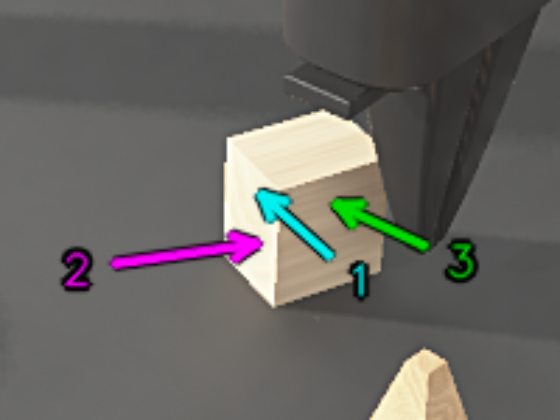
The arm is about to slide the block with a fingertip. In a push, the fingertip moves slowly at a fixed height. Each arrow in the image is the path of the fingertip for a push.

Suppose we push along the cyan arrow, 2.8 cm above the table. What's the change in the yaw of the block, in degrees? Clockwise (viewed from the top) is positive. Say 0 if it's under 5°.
37
